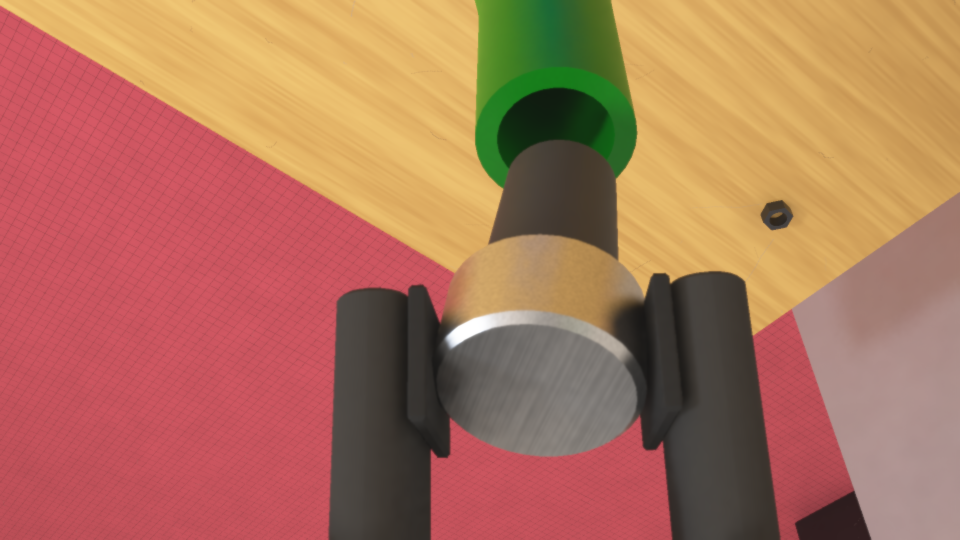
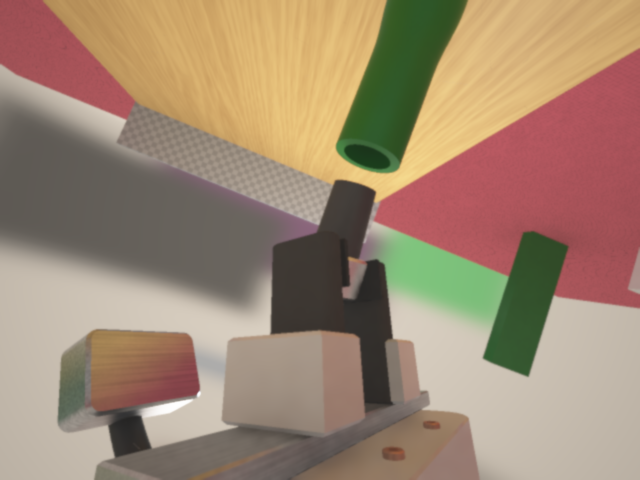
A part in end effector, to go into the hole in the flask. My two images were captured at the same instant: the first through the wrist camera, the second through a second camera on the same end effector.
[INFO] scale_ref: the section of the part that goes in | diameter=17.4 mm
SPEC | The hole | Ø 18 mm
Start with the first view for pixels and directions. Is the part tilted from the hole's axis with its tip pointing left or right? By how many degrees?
Right, 7 degrees
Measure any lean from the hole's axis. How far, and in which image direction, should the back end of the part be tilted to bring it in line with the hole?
7° to the right
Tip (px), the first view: [561, 186]
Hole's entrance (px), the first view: [555, 139]
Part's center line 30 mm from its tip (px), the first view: [542, 336]
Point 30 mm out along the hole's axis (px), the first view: [567, 269]
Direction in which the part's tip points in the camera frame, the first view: [0.14, -0.66, 0.73]
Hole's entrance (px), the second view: [366, 157]
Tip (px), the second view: [355, 187]
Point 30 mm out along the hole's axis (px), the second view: [338, 233]
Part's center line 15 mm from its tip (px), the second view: [343, 226]
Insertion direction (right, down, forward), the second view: [0.36, -0.93, 0.09]
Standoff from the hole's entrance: 12.0 mm
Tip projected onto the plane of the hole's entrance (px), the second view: [366, 157]
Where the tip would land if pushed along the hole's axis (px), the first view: [556, 139]
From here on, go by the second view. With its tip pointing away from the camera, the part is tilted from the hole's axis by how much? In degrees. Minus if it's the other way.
-6
